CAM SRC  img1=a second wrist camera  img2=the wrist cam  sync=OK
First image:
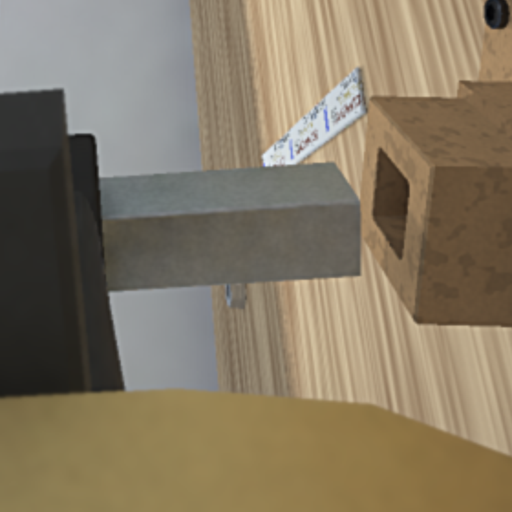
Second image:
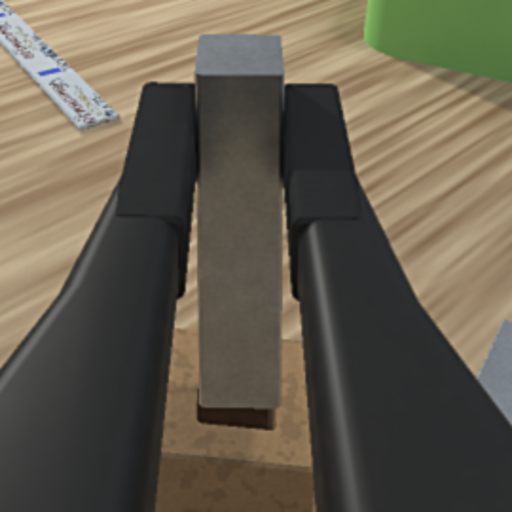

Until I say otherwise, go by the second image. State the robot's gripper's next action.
Tilt the gripped piece's tail end 6° right, pivoting on its tip. Move the gripped piece 4 mm away from the camera. Then slide it straight in.
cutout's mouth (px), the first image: [389, 201]
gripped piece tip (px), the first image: [346, 216]
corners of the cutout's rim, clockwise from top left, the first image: [378, 145], [410, 184], [401, 262], [371, 216]
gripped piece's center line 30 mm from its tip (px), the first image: [129, 231]
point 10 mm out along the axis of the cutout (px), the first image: [319, 199]
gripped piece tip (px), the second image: [240, 373]
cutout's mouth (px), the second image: [237, 391]
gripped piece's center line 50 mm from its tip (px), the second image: [239, 54]
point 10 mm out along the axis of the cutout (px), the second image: [243, 335]
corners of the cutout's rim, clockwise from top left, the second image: [200, 356], [274, 363], [276, 430], [196, 422]
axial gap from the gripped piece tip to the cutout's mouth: 7 mm
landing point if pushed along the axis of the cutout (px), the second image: [235, 415]
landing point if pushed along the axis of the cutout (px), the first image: [400, 218]
